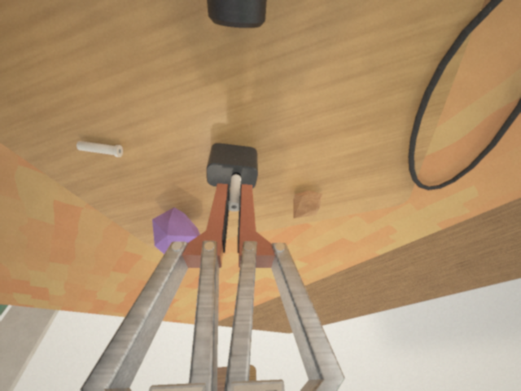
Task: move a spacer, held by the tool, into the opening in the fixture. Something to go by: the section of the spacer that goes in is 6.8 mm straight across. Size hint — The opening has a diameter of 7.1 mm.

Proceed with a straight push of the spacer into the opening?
Yes. It's lined up and straight, so slide it straight in.
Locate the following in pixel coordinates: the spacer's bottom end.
(236, 178)
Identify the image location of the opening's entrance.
(236, 175)
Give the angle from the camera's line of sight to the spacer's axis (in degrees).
42
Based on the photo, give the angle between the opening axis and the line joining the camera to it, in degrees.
42
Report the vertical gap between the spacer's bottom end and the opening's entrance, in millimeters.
2.9
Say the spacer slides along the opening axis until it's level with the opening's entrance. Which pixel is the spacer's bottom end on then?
(236, 175)
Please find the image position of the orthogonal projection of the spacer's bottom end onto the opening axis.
(236, 178)
